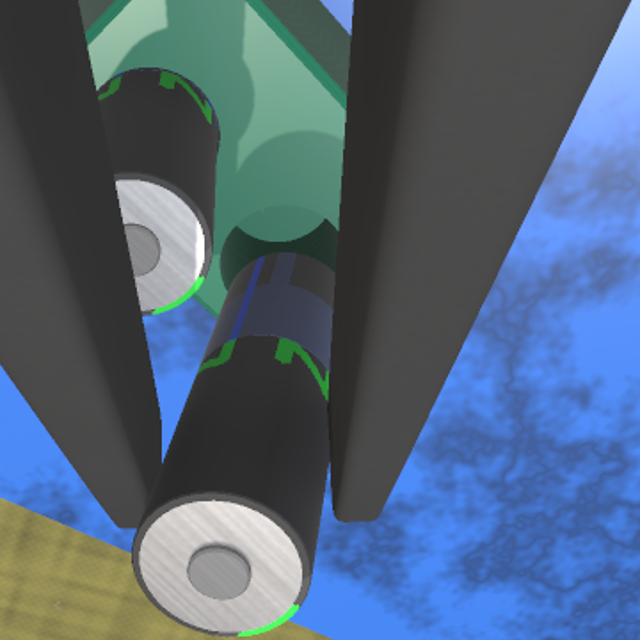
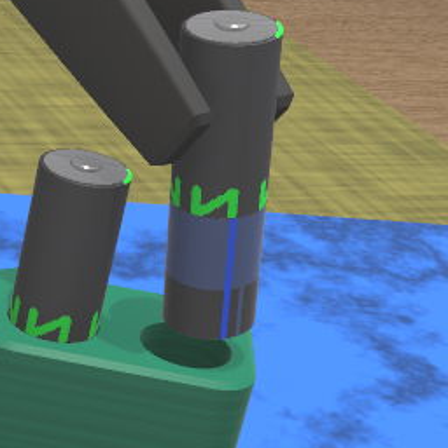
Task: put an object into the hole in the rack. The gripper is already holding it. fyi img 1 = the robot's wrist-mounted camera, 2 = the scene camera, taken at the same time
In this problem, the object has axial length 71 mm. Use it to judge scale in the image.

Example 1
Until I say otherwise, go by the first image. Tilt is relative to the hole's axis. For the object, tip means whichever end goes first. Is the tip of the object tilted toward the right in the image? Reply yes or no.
yes
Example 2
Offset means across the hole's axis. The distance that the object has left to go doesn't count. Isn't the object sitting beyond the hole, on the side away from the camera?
Yes
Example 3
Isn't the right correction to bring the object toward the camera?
Yes
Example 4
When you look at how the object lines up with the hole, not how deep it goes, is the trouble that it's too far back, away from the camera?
Yes
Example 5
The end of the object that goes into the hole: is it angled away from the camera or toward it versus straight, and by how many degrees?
Away from the camera, 5.2°
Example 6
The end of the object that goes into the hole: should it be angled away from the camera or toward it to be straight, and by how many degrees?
Toward the camera, 5.2°
